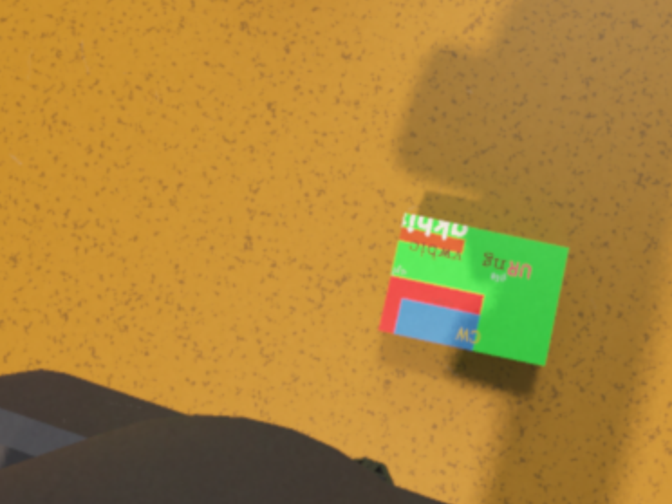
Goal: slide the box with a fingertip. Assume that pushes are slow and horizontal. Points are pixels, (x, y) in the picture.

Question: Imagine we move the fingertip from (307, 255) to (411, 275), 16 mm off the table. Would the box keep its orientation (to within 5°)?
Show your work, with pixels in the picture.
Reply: In the picture, it goes mostly right.
The center of mass is at (475, 288).
The push's line passes through the center of mass.
Pushing right, through the center of mass, slides it with almost no turn.
Answer: Yes.
